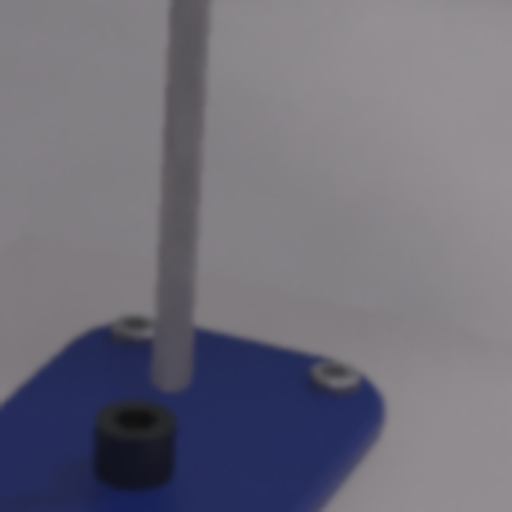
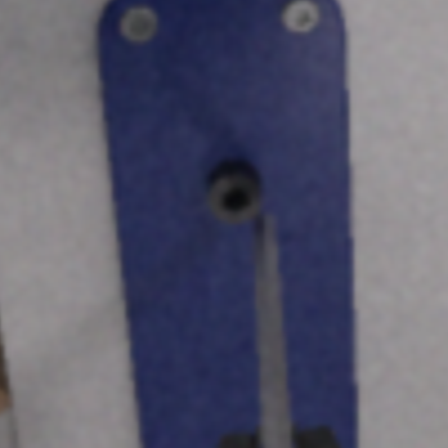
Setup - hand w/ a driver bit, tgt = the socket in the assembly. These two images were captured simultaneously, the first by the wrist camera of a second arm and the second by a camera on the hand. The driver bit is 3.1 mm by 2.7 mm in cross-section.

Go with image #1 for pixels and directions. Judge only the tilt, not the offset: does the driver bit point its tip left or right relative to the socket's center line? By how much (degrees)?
0 deg
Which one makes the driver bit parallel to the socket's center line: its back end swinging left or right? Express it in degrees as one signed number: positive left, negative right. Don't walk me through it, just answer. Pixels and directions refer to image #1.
0
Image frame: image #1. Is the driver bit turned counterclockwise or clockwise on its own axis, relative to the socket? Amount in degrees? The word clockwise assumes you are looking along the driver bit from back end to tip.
Can't tell exactly from this view: probably between 13 deg clockwise and 30 deg counterclockwise. A closer look or another angle would help.
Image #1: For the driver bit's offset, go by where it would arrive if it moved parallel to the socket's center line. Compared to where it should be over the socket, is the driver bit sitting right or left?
right
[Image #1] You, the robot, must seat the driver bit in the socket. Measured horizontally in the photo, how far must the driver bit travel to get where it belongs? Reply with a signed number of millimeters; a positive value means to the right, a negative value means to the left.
-3 mm
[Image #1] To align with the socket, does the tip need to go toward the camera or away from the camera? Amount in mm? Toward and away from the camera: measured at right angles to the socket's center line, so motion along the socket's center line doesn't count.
away, 2 mm
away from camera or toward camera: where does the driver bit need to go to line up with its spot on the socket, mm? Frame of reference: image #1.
away from camera, 2 mm
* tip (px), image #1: (171, 384)
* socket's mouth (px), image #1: (135, 419)
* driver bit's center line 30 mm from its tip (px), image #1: (188, 30)
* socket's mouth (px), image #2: (235, 200)
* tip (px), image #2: (263, 221)
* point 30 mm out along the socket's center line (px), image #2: (239, 337)
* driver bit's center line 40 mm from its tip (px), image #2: (276, 425)
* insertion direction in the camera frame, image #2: [-0.09, -0.45, 0.89]
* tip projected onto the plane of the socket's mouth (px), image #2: (262, 203)
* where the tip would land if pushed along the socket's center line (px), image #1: (168, 432)
